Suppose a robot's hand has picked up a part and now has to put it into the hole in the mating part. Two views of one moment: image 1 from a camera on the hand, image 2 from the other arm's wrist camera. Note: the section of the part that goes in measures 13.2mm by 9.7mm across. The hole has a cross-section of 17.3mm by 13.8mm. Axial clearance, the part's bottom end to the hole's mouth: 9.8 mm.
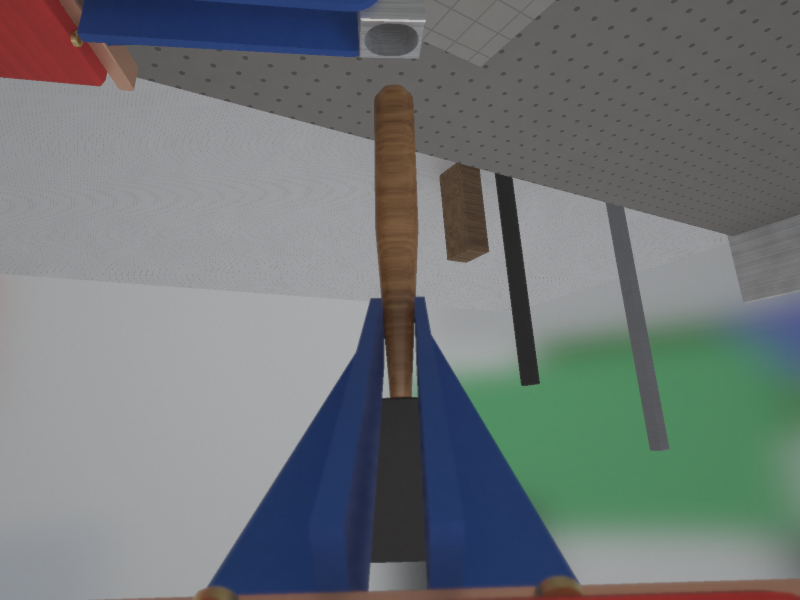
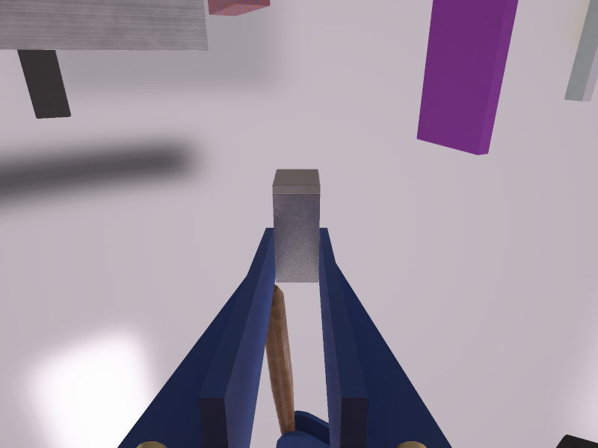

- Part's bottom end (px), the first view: [393, 90]
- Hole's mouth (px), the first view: [391, 40]
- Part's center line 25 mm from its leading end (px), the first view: [395, 154]
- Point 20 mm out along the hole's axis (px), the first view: [395, 95]
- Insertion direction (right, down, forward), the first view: [-0.07, -0.97, 0.24]
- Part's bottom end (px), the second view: [270, 289]
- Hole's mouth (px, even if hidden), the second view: [297, 270]
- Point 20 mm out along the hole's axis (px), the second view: [298, 310]
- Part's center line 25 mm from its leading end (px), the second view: [276, 338]
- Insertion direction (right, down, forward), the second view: [0.00, -0.92, -0.40]
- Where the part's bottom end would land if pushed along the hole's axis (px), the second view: [269, 268]
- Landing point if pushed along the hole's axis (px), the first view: [391, 65]

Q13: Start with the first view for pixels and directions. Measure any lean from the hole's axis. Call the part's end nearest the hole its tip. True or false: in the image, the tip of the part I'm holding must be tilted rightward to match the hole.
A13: False

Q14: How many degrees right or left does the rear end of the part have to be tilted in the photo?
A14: 2° right.

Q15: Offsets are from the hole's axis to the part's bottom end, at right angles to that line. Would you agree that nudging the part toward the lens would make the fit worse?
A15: No

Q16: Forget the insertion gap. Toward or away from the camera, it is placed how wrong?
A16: Too far away from the camera

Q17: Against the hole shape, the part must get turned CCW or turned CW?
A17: CW

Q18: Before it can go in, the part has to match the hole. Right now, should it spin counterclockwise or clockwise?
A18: clockwise

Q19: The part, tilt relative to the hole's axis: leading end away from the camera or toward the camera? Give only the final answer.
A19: Away

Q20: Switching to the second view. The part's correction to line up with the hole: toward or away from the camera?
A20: Toward
